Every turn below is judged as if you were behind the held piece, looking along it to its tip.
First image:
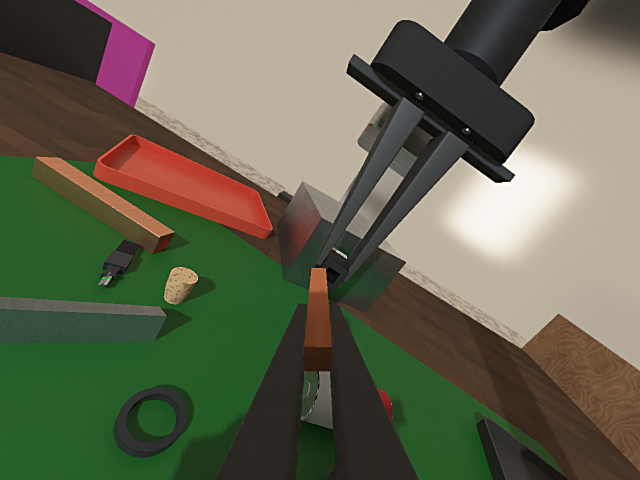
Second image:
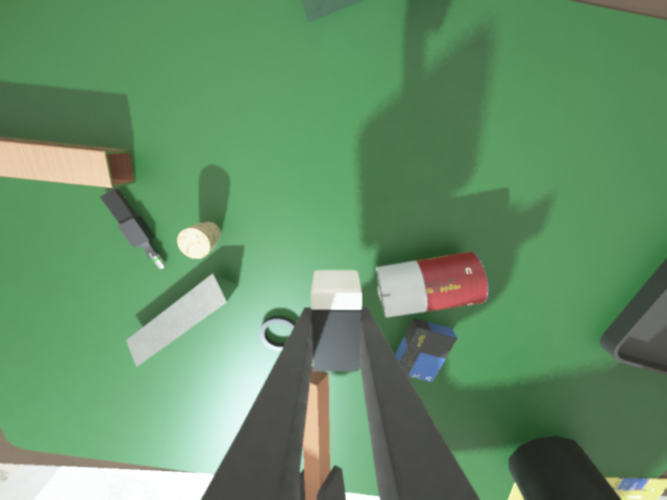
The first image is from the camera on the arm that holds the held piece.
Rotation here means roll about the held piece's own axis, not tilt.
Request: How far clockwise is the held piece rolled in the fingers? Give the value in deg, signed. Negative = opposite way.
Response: 0
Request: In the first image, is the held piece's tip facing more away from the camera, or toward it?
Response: away
